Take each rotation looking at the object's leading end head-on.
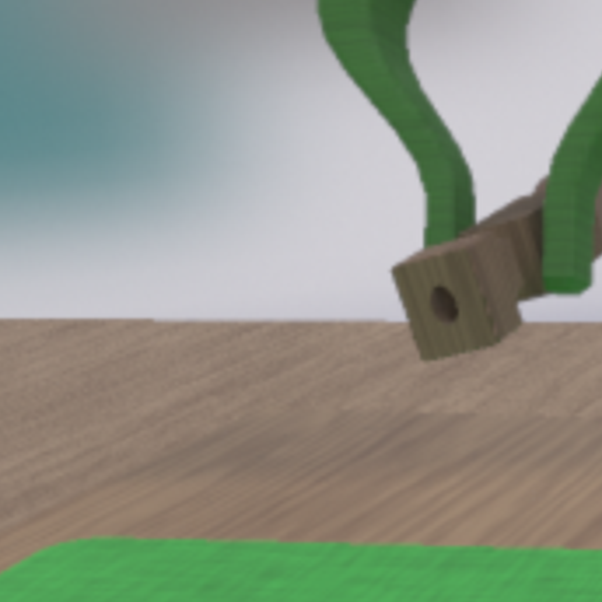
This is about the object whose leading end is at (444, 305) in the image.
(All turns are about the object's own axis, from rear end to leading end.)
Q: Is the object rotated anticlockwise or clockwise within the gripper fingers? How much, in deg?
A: 13.4° anticlockwise
